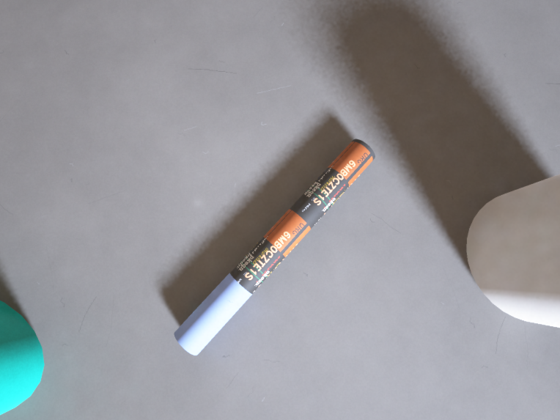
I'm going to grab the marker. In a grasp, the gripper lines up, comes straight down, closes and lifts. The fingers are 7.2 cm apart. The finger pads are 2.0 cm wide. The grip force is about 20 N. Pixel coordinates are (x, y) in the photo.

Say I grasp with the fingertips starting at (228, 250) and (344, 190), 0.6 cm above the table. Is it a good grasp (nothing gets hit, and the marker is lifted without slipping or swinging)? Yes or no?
No
